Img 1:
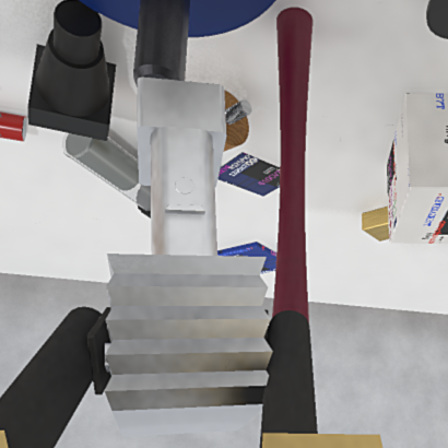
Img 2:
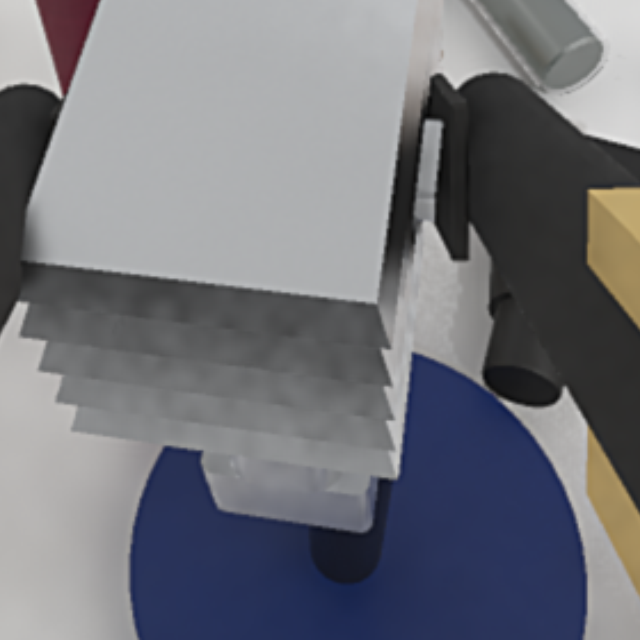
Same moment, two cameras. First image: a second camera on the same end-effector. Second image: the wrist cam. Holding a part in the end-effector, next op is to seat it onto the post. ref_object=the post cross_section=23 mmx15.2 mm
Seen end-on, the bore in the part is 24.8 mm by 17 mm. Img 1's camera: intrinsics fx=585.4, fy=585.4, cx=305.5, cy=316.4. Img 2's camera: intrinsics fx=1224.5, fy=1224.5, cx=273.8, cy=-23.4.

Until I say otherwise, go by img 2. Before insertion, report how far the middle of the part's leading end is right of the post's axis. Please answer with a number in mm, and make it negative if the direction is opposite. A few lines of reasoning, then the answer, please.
Leading end at (308, 419), post at (355, 409)
Gap along the axis ≈ 13.6 mm
Pushed straight on, it lands at (306, 453)
Its miss has a component of 45.6 px left
Scale that way ≈ 5.68 px/mm
Offset = 45.6 / 5.68 = 8.0 mm
Answer: -8.0
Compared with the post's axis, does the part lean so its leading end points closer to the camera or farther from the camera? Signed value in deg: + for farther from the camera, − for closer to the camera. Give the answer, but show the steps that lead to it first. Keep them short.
Leading end at (308, 419)
50 mm back along its center line: (282, 273)
If it were straight, that would be at (313, 260)
The difference has a component of 14.7 px closer to the camera
At about 6.47 px/mm, that's 14.7 / 6.47 = 2.3 mm
Its back end leans asin(2.3 / 50) = 3° that way, so its leading end points farther from the camera
Answer: 3
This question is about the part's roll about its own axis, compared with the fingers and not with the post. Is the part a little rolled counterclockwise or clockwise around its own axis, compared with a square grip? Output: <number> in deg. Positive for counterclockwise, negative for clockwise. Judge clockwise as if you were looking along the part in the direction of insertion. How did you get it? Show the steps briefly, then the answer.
Across its leading end, its midline runs from (233, 408) to (384, 430)
Square in the fingers, that would run from (232, 424) to (384, 414)
So it's rolled about 12° clockwise
Answer: -12
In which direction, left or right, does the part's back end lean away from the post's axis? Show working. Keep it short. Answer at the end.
Leading end at (308, 419)
50 mm back along its center line: (282, 273)
If it were straight, that would be at (313, 260)
The difference has a component of 29.9 px left
At about 7.32 px/mm, that's 29.9 / 7.32 = 4.1 mm
Its back end leans asin(4.1 / 50) = 5° that way, so its leading end points right
Answer: Left
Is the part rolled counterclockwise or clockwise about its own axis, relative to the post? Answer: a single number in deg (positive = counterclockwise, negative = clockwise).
-12
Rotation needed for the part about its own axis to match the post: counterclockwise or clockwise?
Counterclockwise
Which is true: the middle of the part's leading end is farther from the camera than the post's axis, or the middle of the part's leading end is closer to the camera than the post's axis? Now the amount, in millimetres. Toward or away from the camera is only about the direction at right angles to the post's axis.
Closer, 8.7 mm
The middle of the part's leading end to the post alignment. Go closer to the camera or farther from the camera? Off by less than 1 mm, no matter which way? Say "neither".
Farther
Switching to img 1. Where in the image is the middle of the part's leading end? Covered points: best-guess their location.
(179, 114)
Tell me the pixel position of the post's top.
(158, 92)
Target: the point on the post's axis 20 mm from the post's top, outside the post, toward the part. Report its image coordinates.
(154, 144)
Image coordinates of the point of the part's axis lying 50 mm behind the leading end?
(182, 259)
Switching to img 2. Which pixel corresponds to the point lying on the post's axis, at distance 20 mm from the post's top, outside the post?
(360, 356)
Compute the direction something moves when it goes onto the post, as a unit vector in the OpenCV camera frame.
[0.01, 0.70, 0.72]
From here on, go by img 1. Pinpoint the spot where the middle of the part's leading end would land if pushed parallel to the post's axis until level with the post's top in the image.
(181, 78)
